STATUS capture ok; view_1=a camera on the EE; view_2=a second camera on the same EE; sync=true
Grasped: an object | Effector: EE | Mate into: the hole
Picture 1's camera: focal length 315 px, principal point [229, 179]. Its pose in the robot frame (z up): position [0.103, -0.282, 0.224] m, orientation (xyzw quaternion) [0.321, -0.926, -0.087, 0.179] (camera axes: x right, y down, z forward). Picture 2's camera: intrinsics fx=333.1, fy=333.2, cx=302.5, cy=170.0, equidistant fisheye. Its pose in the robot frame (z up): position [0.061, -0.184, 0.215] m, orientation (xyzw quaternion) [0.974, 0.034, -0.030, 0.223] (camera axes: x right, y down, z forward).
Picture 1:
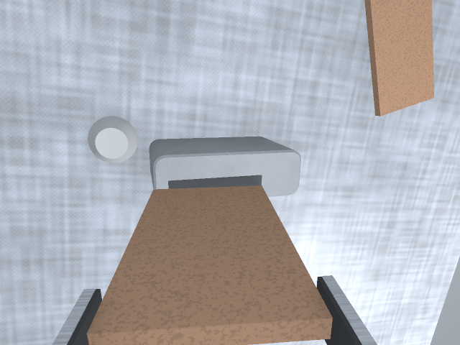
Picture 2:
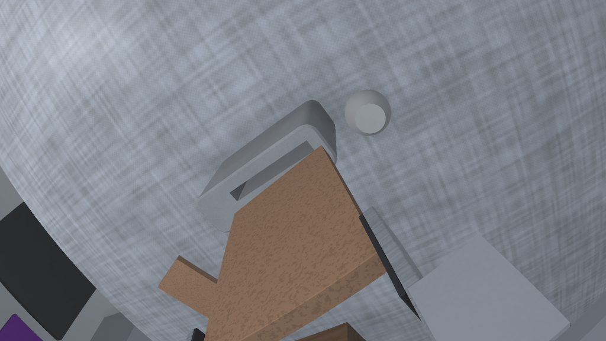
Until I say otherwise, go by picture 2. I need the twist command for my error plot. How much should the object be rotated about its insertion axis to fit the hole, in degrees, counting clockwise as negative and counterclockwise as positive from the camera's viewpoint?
-2°

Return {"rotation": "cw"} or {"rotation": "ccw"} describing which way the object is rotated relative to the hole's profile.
{"rotation": "ccw"}

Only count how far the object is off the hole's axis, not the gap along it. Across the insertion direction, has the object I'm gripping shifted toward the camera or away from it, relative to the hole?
It has shifted toward the camera.

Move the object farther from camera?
Yes

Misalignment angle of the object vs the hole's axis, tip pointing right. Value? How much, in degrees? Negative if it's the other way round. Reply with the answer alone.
-6

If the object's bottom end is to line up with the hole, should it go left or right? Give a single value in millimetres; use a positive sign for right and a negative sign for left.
-7.3

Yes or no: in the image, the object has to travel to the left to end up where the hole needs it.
Yes

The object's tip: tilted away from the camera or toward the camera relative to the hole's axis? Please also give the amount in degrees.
away, 10°

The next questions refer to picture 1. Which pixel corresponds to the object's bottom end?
[208, 192]

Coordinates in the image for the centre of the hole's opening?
[216, 183]

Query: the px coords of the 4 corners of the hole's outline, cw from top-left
[168, 180], [261, 174], [261, 185], [168, 192]

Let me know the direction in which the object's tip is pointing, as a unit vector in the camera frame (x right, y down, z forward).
[-0.08, -0.30, 0.95]

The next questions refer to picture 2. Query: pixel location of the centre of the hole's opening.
[269, 172]

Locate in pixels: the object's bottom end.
[280, 184]

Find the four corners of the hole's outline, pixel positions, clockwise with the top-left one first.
[229, 192], [306, 140], [314, 150], [237, 201]

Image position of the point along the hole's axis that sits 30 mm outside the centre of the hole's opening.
[259, 200]

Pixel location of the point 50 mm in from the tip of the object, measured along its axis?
[282, 233]

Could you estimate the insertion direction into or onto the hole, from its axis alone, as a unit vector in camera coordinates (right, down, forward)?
[0.07, -0.43, 0.90]

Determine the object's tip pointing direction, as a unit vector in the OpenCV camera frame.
[-0.08, -0.30, 0.95]

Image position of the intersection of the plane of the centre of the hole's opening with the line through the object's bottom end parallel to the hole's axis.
[285, 166]

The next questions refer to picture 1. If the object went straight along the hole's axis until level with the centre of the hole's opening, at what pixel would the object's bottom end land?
[200, 181]

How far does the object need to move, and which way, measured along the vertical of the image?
2.2 mm toward the bottom

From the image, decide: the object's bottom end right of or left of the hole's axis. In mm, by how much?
left, 9.7 mm

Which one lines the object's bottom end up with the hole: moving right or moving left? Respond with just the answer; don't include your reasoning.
right
